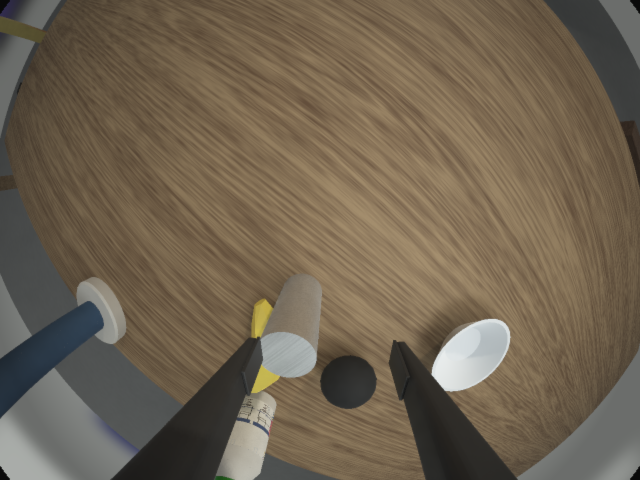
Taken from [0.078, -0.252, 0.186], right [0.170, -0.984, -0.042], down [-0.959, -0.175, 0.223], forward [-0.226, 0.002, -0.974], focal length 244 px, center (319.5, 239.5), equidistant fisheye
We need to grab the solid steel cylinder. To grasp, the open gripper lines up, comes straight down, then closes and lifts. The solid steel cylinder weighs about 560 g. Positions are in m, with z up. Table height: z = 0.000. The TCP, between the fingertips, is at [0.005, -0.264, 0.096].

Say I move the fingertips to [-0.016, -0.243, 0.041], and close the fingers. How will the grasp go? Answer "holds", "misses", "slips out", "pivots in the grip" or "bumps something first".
holds
